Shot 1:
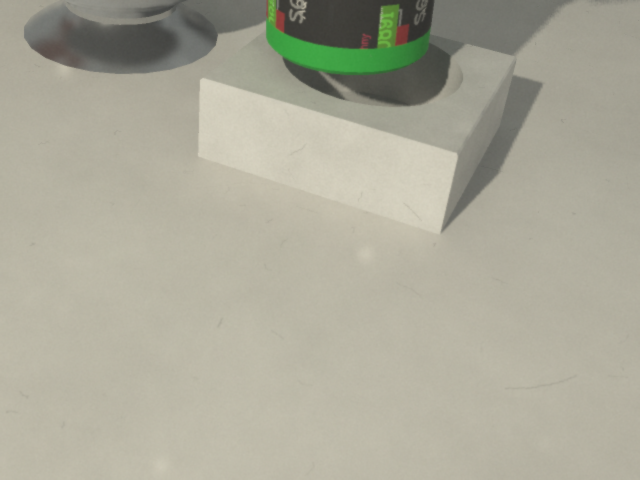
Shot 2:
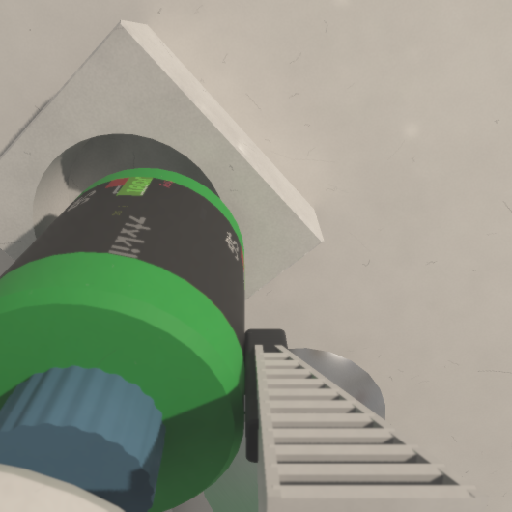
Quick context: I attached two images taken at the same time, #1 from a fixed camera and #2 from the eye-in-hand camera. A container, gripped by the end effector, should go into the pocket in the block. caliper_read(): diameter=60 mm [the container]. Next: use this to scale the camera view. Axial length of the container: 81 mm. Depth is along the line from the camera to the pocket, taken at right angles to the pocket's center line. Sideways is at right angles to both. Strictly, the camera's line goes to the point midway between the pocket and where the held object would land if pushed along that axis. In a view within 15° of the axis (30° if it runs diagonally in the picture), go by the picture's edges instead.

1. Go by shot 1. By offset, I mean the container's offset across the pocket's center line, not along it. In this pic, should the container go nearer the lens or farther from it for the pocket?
Farther

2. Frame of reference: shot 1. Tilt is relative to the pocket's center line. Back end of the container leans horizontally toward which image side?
Left

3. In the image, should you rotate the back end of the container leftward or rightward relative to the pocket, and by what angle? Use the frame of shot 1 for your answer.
Rightward, 3.1°

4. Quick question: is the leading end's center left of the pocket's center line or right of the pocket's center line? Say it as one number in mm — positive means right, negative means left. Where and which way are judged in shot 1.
-11

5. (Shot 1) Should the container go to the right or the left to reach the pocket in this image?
The right
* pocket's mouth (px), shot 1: (372, 63)
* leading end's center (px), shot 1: (346, 42)
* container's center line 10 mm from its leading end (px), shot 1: (348, 16)
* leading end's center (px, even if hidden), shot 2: (154, 252)
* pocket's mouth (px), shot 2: (130, 232)
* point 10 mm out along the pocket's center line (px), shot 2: (121, 244)
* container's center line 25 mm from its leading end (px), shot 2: (138, 294)
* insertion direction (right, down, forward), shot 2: [0.05, -0.38, 0.93]
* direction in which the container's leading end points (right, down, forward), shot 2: [0.00, -0.41, 0.91]
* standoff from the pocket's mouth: 7 mm
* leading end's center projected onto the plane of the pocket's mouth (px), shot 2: (159, 243)
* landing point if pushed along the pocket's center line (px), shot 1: (344, 60)
